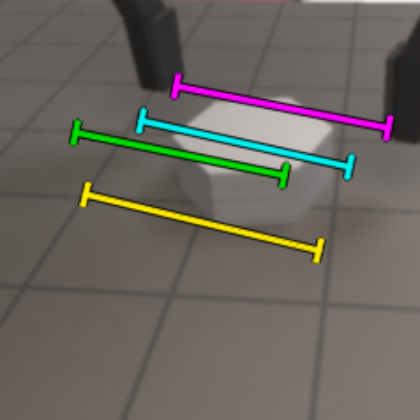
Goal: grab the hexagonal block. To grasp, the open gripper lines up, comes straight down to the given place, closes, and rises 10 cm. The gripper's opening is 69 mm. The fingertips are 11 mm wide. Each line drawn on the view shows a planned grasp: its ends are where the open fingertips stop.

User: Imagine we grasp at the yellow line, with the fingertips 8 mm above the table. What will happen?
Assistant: The fingers miss it, and close on air.
